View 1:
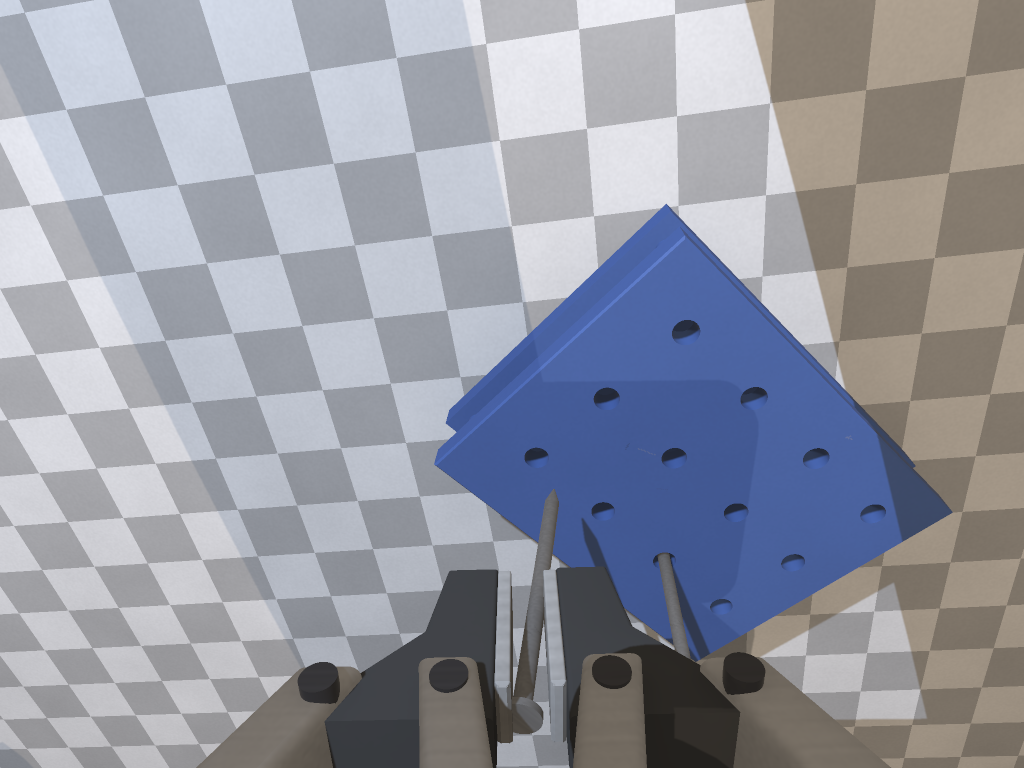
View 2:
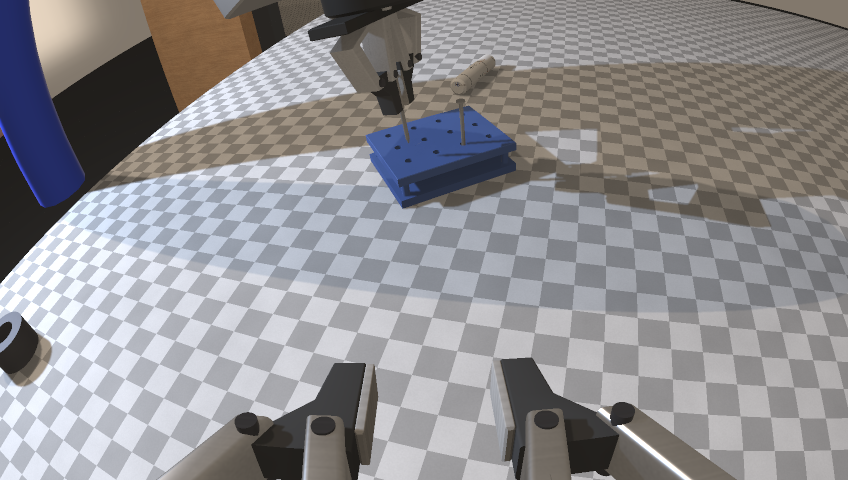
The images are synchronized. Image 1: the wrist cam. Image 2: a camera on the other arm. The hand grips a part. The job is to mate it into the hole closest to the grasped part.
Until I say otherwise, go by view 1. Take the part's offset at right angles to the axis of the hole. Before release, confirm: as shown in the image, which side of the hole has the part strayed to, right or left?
Right
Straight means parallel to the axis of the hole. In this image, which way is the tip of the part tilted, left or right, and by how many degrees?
Right, 5 degrees
